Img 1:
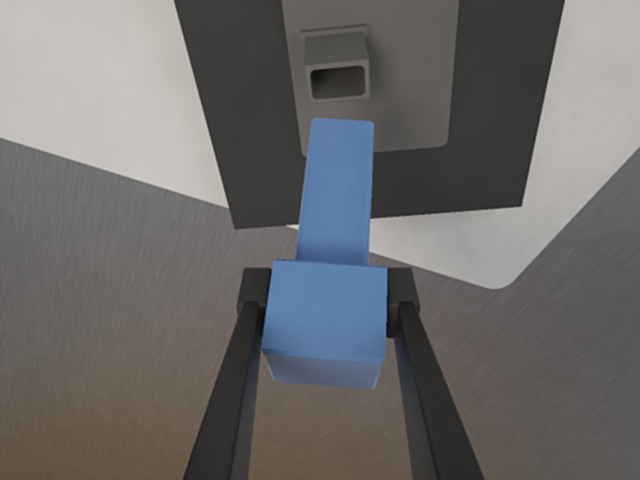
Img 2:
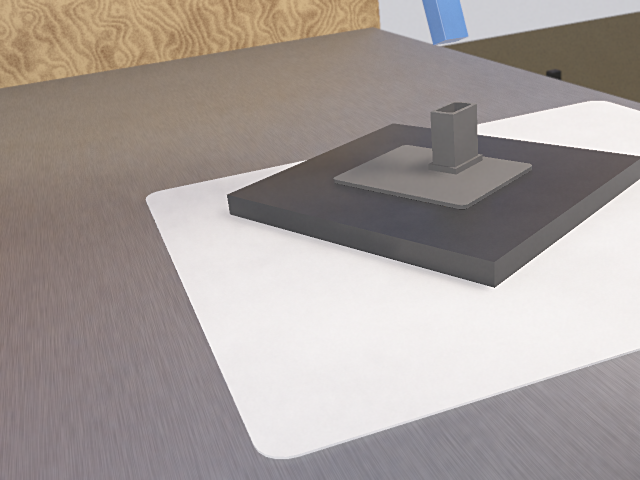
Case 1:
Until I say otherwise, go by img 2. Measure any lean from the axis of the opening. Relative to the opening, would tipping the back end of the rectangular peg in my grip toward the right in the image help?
Yes
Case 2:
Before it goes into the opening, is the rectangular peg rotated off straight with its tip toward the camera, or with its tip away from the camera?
It's rotated with its tip toward the camera.
